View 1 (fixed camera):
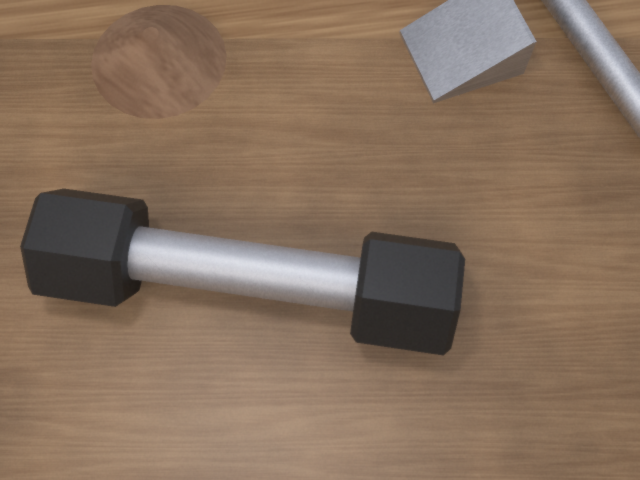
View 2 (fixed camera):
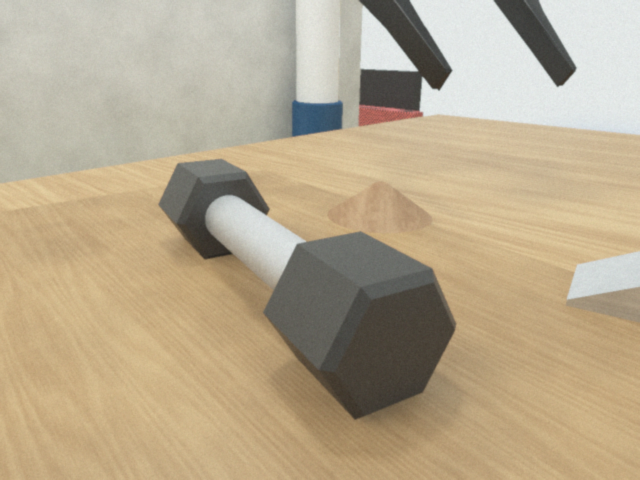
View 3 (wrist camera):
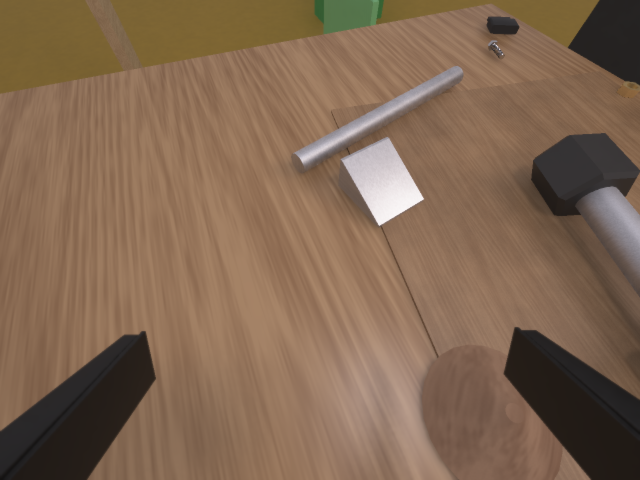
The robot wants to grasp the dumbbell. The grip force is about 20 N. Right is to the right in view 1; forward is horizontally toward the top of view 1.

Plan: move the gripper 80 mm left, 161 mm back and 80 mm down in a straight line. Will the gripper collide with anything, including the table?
Yes
